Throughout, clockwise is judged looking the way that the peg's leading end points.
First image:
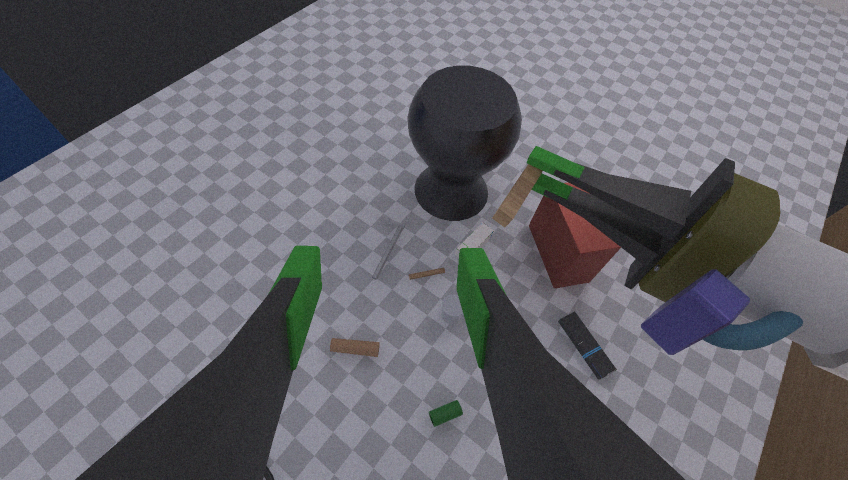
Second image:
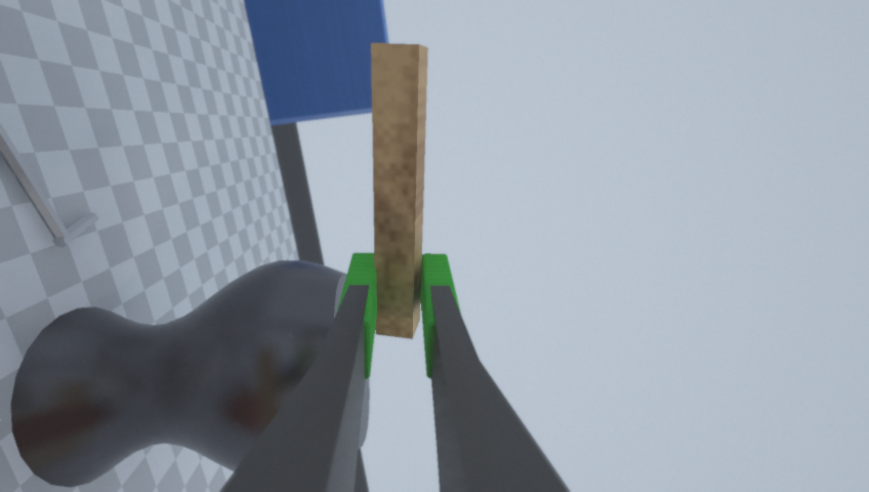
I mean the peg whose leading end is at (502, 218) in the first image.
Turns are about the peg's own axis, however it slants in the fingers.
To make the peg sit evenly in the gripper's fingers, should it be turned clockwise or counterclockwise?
clockwise
